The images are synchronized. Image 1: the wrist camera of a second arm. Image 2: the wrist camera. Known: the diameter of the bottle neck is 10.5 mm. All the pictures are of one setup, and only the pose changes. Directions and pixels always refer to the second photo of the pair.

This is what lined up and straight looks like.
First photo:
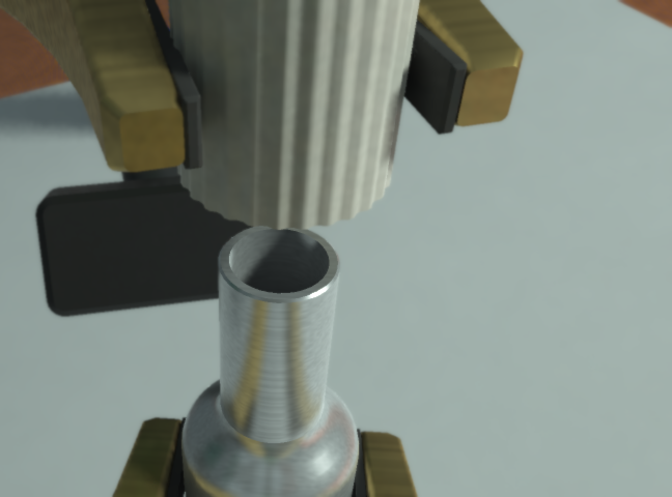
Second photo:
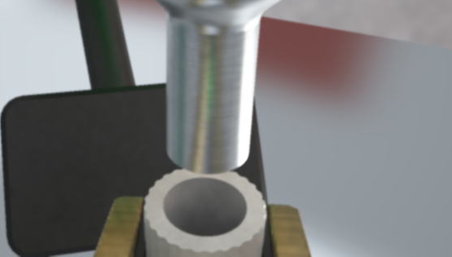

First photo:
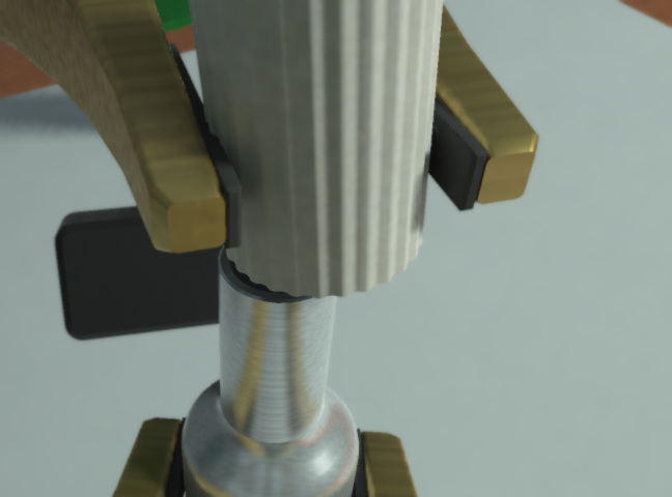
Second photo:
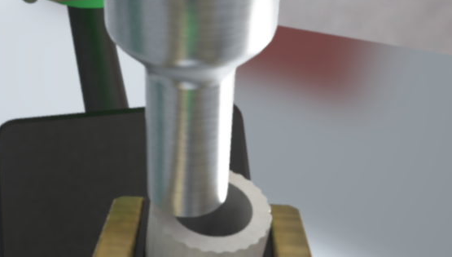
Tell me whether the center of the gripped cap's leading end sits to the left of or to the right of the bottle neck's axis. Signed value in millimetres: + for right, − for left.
3.3
